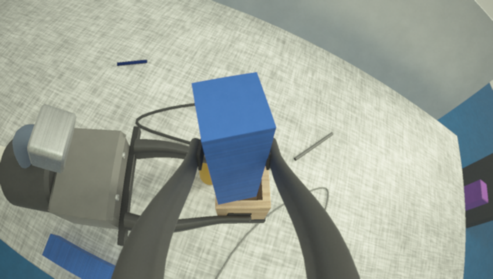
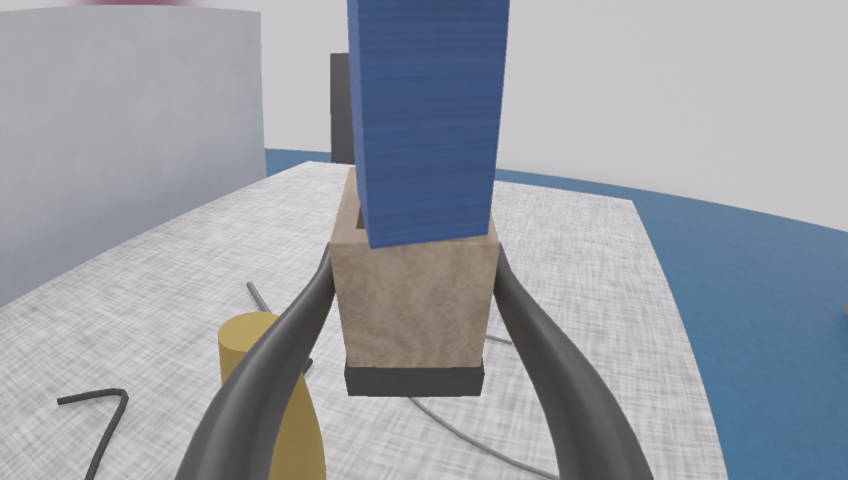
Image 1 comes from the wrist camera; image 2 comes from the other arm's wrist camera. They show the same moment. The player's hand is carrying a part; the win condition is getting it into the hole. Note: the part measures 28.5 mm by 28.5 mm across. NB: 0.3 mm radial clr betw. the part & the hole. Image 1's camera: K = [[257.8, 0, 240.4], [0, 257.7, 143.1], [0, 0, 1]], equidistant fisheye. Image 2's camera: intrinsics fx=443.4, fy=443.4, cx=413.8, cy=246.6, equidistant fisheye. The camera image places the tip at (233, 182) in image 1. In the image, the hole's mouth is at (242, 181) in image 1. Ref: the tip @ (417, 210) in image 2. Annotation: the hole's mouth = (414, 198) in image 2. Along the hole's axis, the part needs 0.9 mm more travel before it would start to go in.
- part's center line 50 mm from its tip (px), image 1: (232, 155)
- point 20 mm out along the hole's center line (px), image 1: (243, 172)
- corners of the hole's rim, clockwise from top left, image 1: (223, 164), (260, 163), (262, 200), (223, 200)
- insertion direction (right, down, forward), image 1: [-0.02, 0.45, 0.89]
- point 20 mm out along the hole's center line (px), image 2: (414, 130)
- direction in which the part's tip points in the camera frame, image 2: [-0.01, 0.80, 0.60]
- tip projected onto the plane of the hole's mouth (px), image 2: (417, 213)
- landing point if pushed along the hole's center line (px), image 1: (233, 183)
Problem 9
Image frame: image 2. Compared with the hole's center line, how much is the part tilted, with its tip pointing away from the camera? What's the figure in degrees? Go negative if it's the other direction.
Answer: 0
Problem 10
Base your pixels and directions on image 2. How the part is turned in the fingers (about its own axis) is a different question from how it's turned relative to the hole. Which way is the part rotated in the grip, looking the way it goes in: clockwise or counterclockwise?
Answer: counterclockwise
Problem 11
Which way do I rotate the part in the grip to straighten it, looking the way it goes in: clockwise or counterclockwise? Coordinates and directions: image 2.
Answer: clockwise
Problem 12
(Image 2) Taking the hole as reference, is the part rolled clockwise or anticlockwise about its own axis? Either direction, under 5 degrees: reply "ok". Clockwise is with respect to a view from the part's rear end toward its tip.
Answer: anticlockwise
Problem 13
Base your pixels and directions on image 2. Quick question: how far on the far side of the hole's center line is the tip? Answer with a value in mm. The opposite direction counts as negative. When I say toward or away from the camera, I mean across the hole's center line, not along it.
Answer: -7
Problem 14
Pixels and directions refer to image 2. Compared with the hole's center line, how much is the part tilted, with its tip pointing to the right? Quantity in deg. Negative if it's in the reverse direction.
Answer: 0
